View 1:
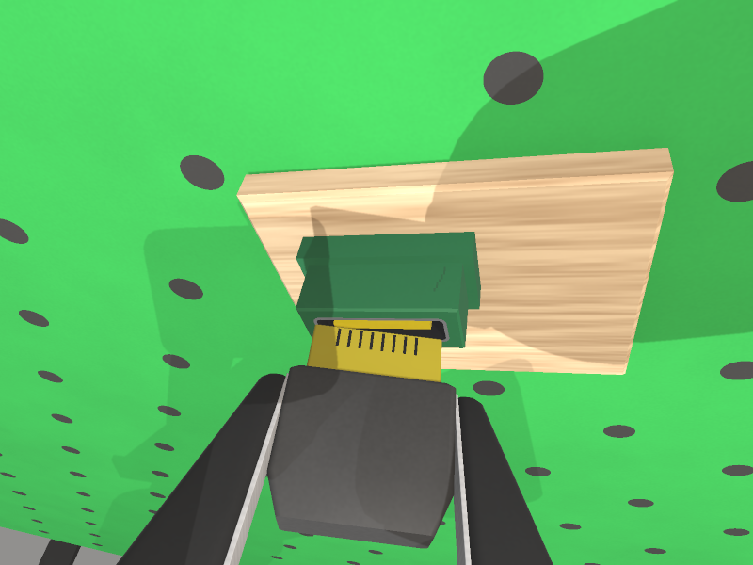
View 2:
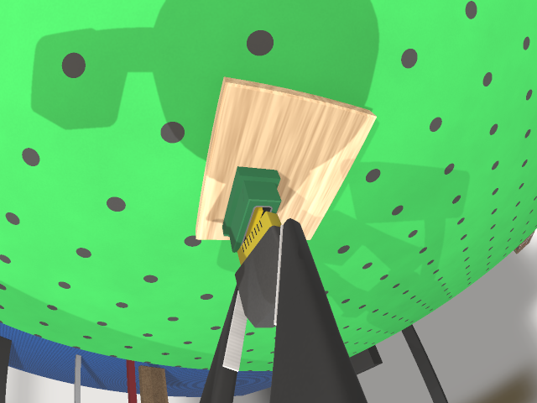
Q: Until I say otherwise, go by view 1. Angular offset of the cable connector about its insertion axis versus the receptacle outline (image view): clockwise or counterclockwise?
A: clockwise
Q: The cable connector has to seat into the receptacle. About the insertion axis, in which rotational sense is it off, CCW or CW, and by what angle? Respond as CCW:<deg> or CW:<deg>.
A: CW:16
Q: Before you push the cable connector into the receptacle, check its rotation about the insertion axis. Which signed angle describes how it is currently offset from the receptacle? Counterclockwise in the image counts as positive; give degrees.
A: -16°
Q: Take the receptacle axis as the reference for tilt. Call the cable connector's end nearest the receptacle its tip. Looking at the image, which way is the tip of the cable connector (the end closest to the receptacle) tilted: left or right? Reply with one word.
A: left
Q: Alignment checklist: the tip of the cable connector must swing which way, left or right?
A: right
